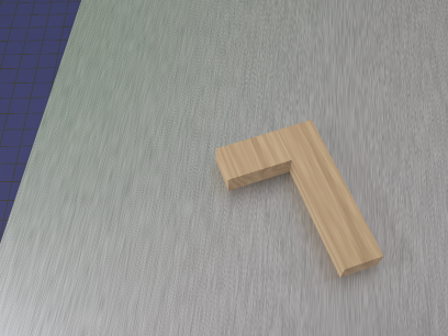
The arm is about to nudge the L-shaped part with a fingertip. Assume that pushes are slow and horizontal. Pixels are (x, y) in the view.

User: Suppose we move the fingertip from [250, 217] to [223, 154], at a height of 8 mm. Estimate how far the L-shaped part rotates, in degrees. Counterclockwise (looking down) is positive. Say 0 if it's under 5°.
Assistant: -25
